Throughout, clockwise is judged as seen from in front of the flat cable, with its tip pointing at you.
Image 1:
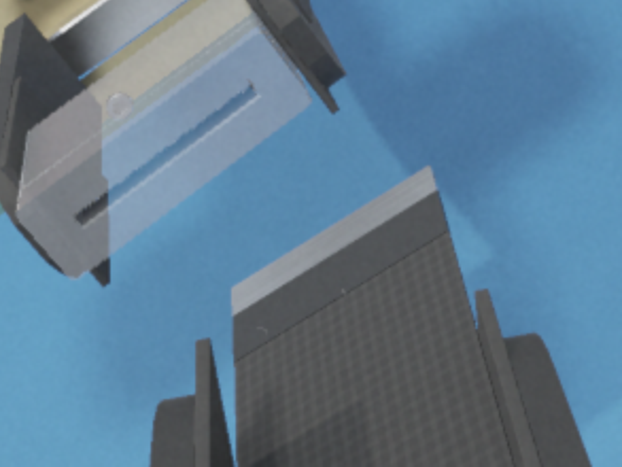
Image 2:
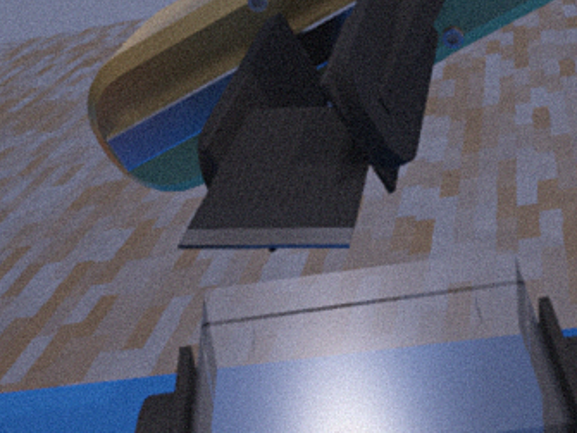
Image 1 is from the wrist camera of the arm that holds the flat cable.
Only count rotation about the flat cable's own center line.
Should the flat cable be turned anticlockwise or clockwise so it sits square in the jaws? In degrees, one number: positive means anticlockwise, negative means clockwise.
27
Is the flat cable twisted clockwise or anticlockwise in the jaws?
Clockwise
